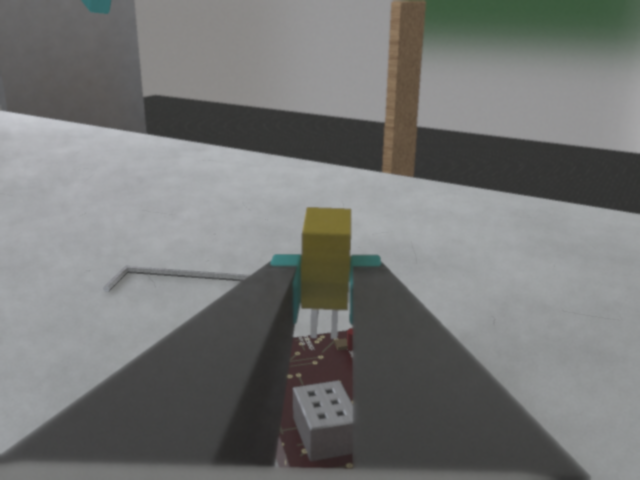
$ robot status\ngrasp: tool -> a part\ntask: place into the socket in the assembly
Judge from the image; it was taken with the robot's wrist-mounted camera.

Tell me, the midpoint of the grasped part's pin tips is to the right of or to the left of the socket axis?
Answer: left
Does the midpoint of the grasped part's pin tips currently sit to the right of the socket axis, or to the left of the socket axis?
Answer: left
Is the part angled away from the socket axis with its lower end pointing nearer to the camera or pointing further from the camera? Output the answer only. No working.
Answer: further
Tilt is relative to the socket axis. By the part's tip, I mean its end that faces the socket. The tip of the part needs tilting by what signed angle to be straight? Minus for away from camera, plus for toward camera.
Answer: +3°
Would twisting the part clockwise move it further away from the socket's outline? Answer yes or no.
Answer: Yes
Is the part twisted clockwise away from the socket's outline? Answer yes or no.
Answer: Yes
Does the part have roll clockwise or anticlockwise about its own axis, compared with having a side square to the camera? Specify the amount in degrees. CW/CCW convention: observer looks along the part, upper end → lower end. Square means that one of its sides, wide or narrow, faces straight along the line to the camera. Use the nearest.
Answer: 1 degree clockwise
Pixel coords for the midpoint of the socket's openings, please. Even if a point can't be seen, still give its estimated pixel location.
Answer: (326, 402)
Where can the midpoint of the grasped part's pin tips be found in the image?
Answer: (324, 325)
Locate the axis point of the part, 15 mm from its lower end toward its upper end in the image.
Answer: (326, 273)
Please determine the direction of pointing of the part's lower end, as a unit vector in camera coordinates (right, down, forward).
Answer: [-0.02, 0.91, 0.41]
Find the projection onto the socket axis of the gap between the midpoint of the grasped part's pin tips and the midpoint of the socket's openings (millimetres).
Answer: 24.4
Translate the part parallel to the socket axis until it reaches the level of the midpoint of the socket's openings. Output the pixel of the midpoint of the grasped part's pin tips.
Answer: (323, 405)
